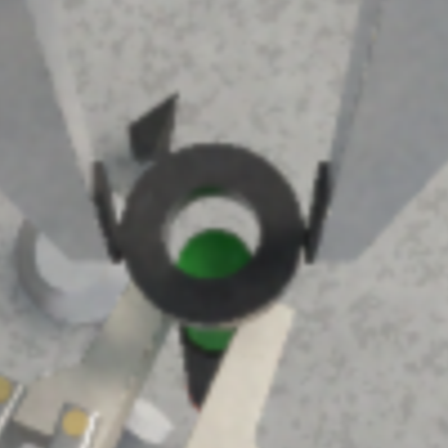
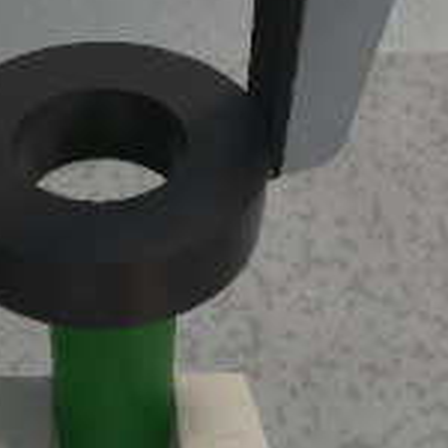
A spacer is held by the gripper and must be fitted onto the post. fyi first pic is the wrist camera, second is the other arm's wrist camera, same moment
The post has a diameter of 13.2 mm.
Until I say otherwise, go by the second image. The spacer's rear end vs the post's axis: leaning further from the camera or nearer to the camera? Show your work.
If it were straight, the spacer would be seen about 57° from end-on
It's seen about 49° from end-on
Its rear end leans 57 - 49 = 8° nearer to the camera, so its leading end points further from the camera
Final answer: nearer
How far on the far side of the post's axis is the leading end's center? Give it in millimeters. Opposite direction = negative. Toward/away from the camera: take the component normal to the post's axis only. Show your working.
The second image: leading end at (102, 212), post at (111, 276)
The first image: leading end at (214, 242), post at (215, 263)
Let g be the gap along the axis, d the offset away from the second image's camera, and s the offset to the right in the second image
s ≈ -0.8 mm
In the second image it looks 5.8 mm out along the axis: 0.8 g + 0.59 d = 5.8
In the first image it looks 3.6 mm out along the axis: 0.32 g + 0.86 d - 0.39 s = 3.6
Solving: g = 6.1 mm, d = 1.6 mm
Final answer: 1.6
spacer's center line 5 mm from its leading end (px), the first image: (212, 235)
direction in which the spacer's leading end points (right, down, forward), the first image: [0.06, 0.18, 0.98]
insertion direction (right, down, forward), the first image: [0.00, 0.32, 0.95]
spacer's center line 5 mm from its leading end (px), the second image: (100, 168)
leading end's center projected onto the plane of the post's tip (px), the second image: (103, 266)
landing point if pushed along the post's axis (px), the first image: (214, 253)
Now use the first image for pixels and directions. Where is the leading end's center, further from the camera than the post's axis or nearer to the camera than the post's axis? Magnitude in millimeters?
further, 1.8 mm
